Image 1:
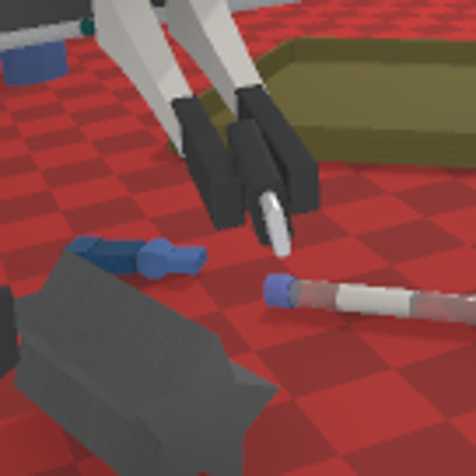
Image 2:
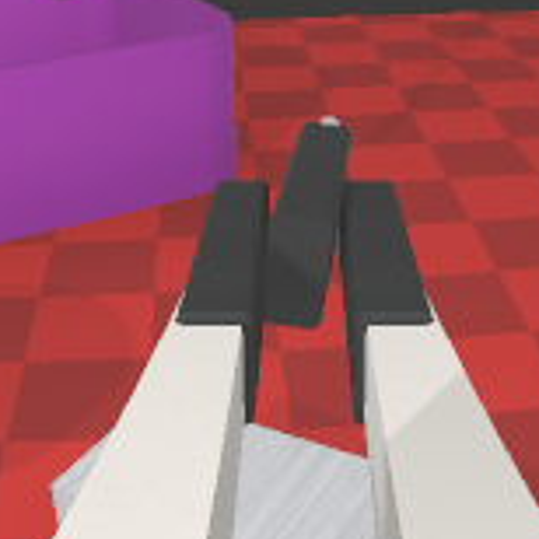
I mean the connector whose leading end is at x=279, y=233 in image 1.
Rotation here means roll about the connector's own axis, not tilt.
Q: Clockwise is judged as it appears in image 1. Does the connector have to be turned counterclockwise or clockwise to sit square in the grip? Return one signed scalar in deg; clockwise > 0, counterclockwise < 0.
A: 6.1

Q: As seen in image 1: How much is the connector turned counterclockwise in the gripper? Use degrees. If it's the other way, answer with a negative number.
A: 6.1

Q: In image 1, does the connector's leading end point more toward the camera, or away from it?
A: toward

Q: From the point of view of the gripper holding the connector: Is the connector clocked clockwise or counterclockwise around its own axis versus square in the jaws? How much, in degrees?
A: clockwise, 6.1°
